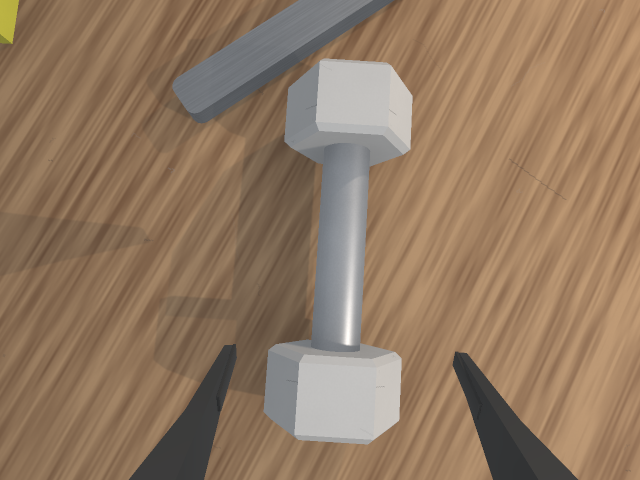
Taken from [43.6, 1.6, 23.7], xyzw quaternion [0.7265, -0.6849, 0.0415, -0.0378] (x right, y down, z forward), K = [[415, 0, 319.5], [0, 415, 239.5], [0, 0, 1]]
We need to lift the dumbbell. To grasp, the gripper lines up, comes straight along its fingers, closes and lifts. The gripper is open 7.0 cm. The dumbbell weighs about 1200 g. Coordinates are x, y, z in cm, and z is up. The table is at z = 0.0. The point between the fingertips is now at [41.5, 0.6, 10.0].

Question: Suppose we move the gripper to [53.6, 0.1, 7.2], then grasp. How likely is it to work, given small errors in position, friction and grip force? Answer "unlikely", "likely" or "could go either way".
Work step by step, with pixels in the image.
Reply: Open fingertips: [283, 47] and [449, 53]
Their height above the table: 7.2 cm
Way in: clear.
Between the pads: nothing. They close 2.8 cm to the side of it.
Answer: unlikely

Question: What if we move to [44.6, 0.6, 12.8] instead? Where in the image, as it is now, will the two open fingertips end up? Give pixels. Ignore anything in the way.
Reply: [225, 245] and [491, 254]

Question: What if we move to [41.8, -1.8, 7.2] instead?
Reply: [311, 335] and [490, 341]

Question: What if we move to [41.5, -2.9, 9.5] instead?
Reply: [344, 354] and [553, 361]

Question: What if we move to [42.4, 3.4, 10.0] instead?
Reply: [150, 318] and [366, 325]

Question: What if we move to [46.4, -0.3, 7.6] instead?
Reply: [281, 214] and [459, 220]

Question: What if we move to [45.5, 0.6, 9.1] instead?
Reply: [250, 230] and [448, 237]

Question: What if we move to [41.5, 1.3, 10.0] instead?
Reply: [212, 349] and [429, 356]
